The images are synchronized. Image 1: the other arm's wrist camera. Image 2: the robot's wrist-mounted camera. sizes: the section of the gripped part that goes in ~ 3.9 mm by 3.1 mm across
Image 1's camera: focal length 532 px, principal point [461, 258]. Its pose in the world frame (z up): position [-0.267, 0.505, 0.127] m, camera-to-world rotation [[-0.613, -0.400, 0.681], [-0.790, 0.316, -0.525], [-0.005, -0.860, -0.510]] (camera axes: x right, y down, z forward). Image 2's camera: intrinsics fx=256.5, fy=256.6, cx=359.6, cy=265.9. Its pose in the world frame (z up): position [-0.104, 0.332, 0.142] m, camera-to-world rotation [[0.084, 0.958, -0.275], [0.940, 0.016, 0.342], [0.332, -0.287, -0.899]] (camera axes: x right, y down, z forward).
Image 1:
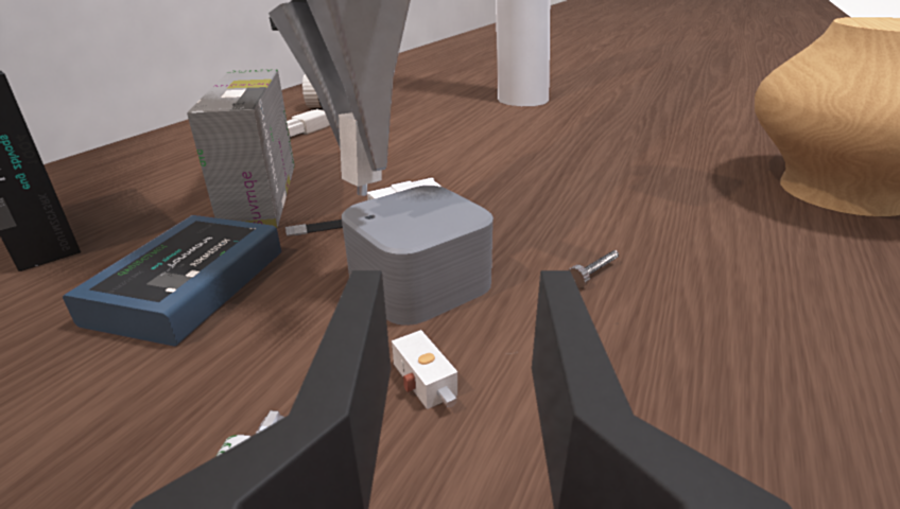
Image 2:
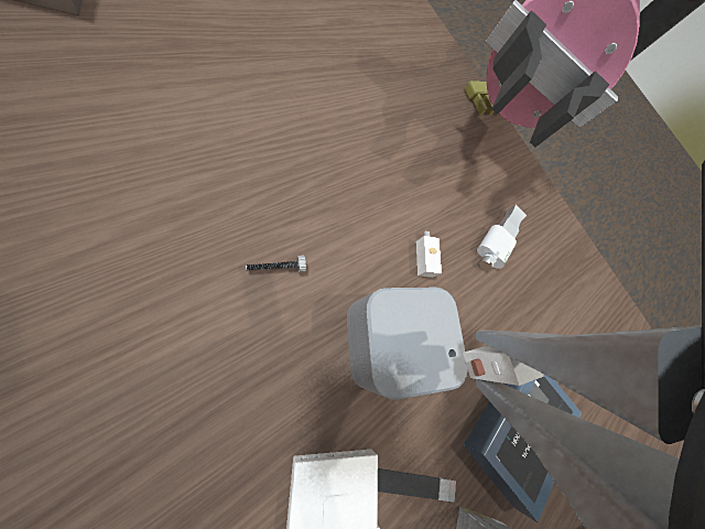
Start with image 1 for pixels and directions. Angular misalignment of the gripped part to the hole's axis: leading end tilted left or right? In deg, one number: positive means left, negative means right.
+4

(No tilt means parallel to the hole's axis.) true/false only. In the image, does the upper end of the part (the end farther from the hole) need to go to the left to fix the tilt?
true

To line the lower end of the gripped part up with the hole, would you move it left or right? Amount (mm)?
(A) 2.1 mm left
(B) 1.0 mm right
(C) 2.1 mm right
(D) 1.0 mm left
C

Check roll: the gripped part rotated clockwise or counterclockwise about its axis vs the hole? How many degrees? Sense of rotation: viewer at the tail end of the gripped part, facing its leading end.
Can't tell exactly from this view: somewhere between 1° counterclockwise and 33° counterclockwise. I'd look again from closer, or from another side.

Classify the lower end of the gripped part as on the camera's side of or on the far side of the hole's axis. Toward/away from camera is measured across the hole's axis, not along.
far side

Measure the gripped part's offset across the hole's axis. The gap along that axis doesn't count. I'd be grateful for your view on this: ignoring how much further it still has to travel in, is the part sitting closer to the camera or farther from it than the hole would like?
farther

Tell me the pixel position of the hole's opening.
[369, 216]

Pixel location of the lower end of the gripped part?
[362, 194]

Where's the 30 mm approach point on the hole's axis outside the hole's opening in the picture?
[362, 143]

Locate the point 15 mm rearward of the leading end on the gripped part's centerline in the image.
[361, 157]

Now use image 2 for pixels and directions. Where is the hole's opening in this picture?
[452, 353]

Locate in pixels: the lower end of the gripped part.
[468, 361]

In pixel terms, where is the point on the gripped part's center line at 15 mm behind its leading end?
[492, 362]

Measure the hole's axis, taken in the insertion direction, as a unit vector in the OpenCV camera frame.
[-0.33, 0.29, 0.90]

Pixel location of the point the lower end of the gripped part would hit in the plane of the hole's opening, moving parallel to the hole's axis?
[454, 360]

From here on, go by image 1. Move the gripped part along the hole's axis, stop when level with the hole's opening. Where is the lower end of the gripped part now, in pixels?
[364, 214]
